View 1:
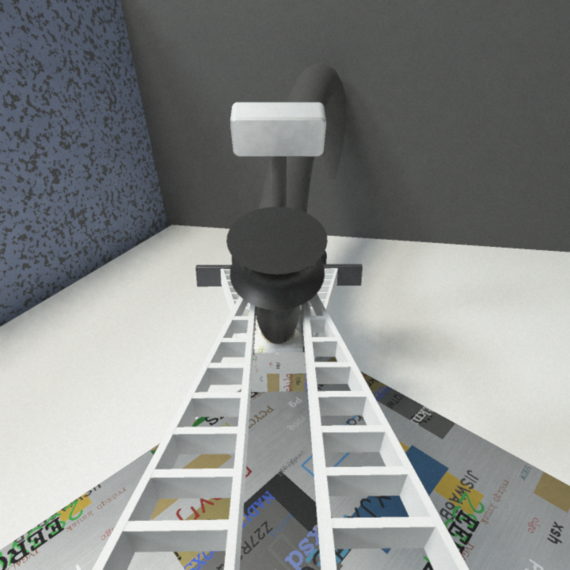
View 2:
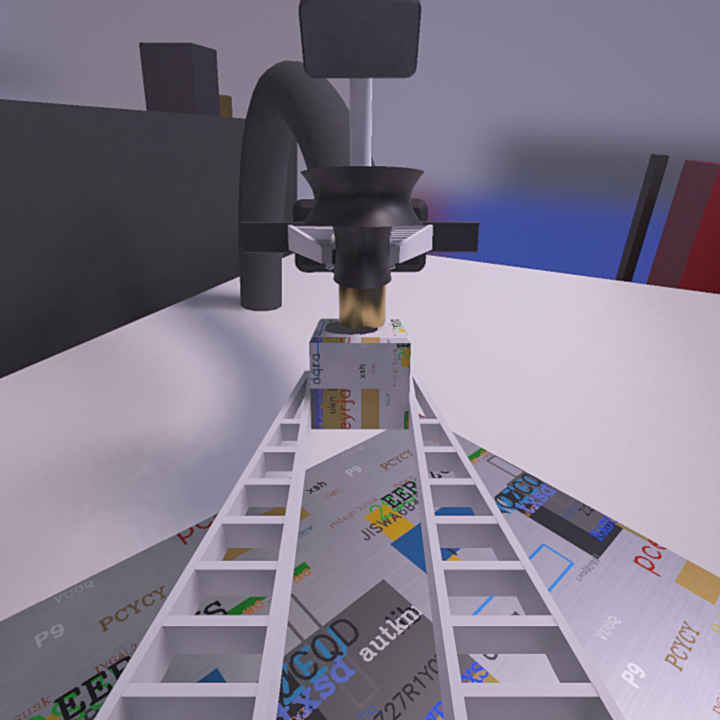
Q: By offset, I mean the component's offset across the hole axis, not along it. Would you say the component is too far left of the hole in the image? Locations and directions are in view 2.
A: No
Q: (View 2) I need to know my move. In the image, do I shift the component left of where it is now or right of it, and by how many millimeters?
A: Left of it, 3.7 mm
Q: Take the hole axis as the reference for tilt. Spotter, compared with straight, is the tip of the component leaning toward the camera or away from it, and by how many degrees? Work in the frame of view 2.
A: Away from the camera, 2.0°
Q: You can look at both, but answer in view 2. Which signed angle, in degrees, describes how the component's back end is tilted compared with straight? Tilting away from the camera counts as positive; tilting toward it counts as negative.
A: -2.0°
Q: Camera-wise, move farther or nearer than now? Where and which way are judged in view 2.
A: Nearer
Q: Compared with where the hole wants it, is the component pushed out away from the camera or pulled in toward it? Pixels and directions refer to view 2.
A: Pushed out
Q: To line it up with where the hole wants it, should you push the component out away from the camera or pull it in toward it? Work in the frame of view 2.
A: Pull in
